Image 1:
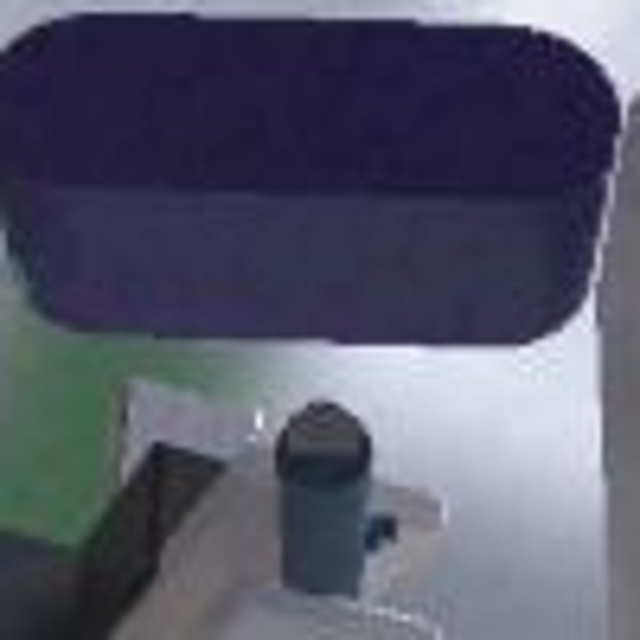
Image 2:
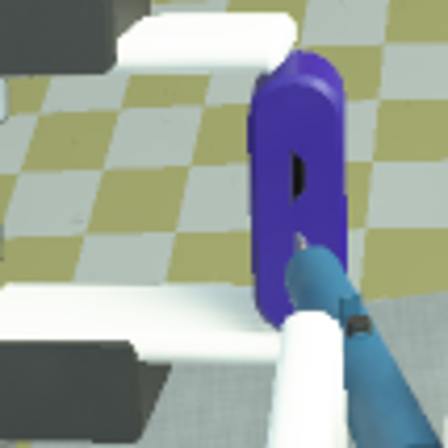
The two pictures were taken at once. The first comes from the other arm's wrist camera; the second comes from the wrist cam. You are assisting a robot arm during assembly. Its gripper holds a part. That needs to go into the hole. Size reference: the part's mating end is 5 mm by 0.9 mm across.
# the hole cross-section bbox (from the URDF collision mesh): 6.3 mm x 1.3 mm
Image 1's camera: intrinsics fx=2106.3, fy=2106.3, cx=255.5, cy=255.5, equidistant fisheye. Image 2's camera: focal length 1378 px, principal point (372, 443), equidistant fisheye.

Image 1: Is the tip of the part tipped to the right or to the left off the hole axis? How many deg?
0 deg

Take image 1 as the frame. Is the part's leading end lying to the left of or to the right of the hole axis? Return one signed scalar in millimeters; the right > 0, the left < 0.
-3.2

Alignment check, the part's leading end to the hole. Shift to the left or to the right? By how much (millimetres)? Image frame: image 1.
right, 3.2 mm

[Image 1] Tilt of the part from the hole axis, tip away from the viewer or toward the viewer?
toward

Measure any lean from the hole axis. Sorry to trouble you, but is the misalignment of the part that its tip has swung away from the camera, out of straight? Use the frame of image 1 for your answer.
No

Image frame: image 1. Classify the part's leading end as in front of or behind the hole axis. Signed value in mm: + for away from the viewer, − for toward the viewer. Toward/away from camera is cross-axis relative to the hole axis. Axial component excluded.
0.3
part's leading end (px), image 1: (324, 404)
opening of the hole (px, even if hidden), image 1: (377, 266)
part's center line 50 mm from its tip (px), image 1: (322, 585)
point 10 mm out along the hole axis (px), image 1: (373, 352)
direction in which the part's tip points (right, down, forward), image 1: [-0.03, -0.39, -0.92]
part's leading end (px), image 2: (297, 245)
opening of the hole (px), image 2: (298, 176)
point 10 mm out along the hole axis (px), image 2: (296, 200)
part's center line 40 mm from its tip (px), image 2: (372, 395)
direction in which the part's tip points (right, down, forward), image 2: [-0.21, -0.46, 0.86]
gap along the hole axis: 17.5 mm
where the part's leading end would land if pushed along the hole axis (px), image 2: (300, 200)
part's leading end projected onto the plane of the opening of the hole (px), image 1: (325, 261)

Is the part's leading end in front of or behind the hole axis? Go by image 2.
behind

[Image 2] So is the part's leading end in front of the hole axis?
no
